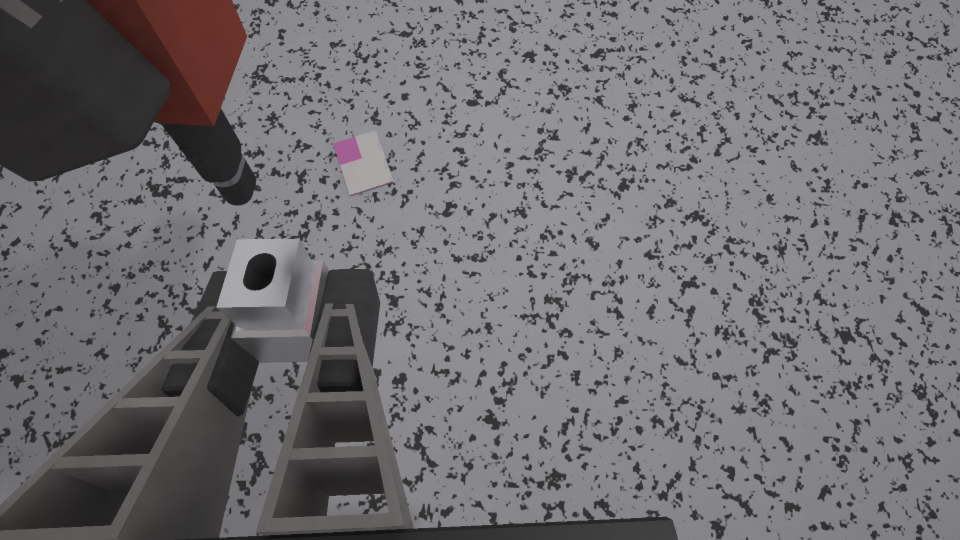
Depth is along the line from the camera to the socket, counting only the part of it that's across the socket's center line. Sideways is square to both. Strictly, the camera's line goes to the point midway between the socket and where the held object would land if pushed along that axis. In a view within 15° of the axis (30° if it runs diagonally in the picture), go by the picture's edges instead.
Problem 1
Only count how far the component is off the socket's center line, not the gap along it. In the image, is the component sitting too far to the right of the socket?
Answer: Yes
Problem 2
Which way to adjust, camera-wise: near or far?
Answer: Near.
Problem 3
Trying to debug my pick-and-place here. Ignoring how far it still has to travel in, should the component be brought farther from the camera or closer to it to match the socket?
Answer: Closer
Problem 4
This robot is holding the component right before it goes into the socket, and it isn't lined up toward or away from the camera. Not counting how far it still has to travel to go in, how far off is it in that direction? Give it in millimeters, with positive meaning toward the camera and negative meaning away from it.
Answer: -6.4 mm
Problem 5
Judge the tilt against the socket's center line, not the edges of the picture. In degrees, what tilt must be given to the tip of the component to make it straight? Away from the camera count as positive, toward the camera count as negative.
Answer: -4.6°
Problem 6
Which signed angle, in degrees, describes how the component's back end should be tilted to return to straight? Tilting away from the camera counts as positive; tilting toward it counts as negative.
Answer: +4.6°
